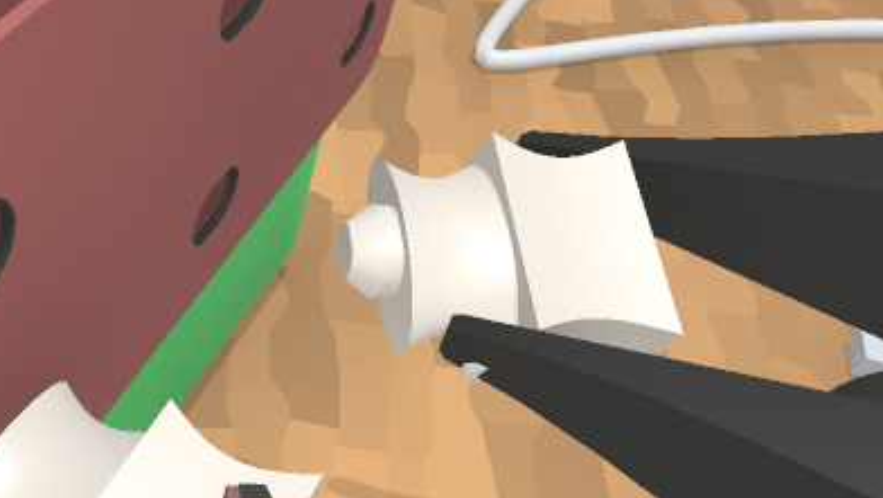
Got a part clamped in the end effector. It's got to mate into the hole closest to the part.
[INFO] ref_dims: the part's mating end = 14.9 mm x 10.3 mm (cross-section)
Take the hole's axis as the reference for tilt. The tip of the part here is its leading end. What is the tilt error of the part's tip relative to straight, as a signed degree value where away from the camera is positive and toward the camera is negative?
-29°

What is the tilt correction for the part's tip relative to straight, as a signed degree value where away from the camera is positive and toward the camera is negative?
+29°

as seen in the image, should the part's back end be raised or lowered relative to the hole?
it should be lowered.

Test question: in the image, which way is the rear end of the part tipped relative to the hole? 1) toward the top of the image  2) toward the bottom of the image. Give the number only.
1

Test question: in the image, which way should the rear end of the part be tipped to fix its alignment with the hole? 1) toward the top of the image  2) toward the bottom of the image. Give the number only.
2

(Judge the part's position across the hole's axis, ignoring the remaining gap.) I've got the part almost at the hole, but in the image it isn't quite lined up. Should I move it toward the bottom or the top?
bottom

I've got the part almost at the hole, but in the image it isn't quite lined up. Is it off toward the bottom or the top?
top

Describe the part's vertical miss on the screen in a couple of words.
Too far up

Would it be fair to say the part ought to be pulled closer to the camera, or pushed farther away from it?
pushed
